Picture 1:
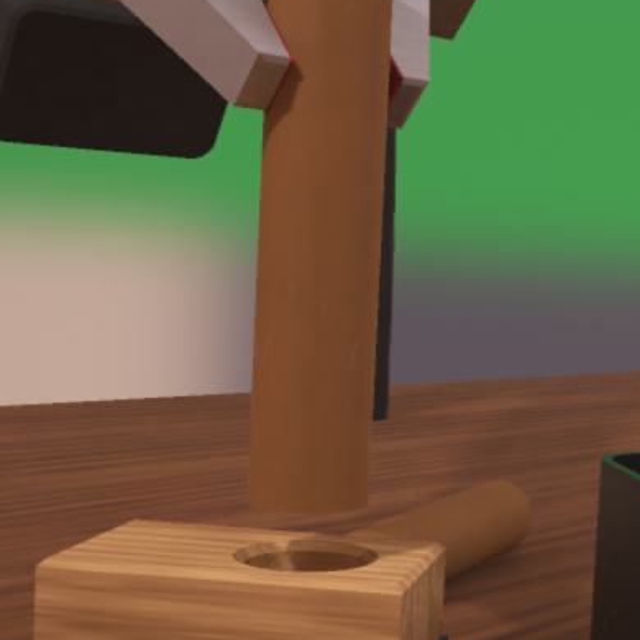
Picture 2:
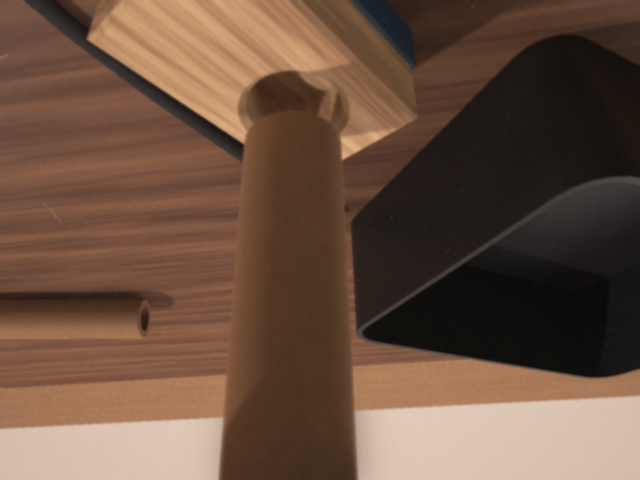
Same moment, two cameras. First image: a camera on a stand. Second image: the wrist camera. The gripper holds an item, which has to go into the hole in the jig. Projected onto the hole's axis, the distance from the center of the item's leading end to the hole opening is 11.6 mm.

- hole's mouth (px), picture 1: [306, 555]
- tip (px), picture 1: [308, 502]
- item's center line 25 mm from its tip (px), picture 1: [313, 386]
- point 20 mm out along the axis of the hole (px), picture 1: [310, 463]
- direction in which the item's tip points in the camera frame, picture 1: [-0.06, 1.00, 0.07]
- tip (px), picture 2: [293, 145]
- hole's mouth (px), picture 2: [293, 113]
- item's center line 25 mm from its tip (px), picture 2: [292, 225]
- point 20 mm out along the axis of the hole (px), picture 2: [293, 171]
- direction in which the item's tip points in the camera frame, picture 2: [-0.02, -0.86, 0.52]
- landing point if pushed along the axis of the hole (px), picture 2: [293, 113]
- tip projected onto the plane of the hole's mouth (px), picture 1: [306, 555]
